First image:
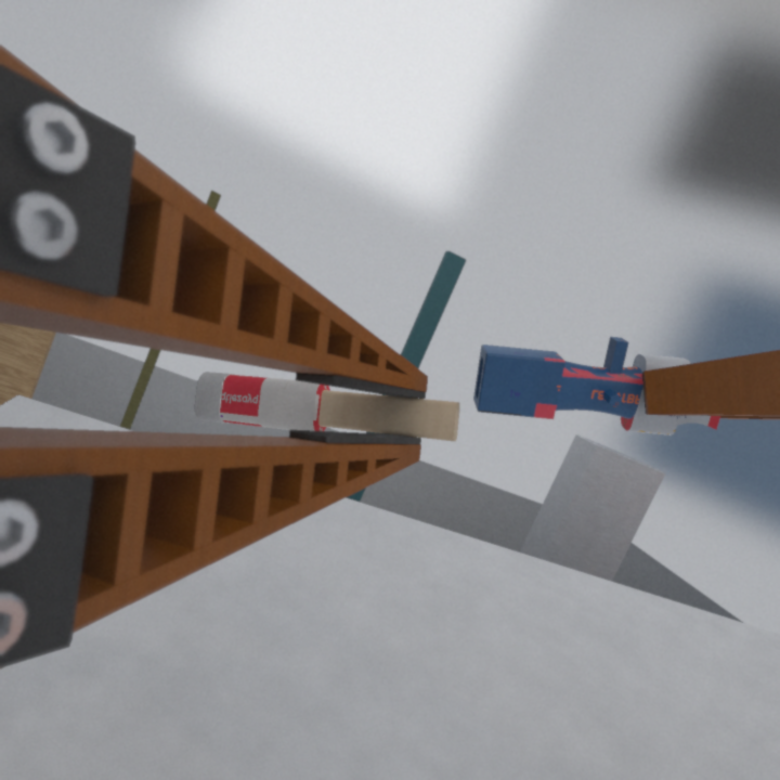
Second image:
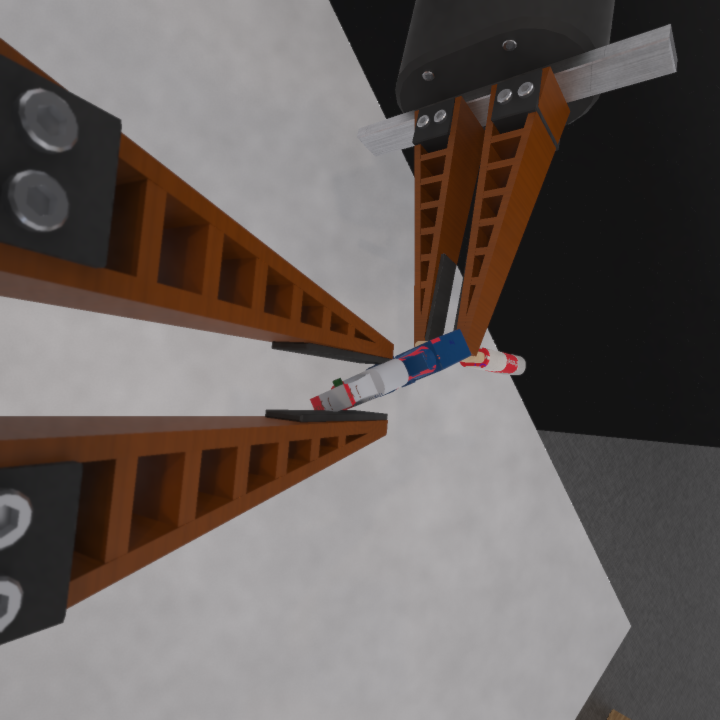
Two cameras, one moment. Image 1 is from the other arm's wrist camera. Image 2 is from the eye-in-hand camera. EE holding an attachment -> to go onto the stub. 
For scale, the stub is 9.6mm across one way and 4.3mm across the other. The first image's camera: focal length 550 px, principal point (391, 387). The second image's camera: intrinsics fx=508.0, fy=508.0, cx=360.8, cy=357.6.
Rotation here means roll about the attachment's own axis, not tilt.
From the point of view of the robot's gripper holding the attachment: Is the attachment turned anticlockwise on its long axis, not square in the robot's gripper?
Yes
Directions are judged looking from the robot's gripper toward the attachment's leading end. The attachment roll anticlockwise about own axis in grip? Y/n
Yes
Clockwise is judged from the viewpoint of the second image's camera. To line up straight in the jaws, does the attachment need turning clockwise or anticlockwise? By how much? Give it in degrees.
Clockwise, 21.4 degrees
